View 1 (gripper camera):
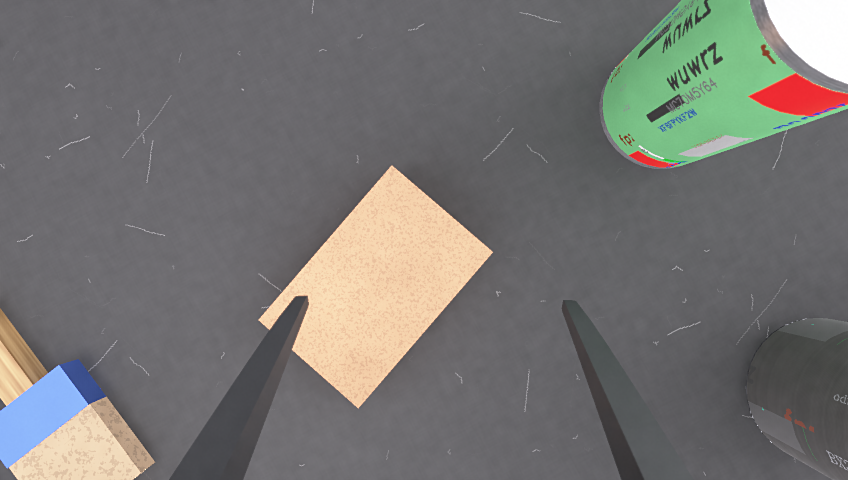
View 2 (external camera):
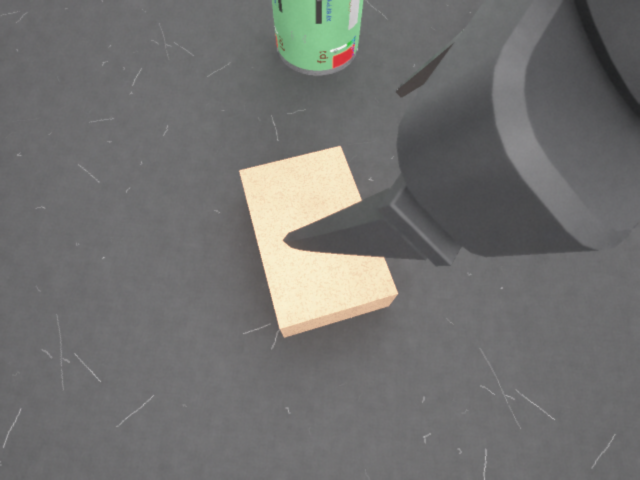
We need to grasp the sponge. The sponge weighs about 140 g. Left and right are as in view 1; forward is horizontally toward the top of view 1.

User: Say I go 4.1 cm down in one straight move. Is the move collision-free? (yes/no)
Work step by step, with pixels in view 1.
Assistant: Path of the gripper's tip: (434, 301) to (434, 292)
Height above the table: 6.2 cm to 2.1 cm
After 3.4 cm, a finger hits the sponge at (321, 295).
Answer: no
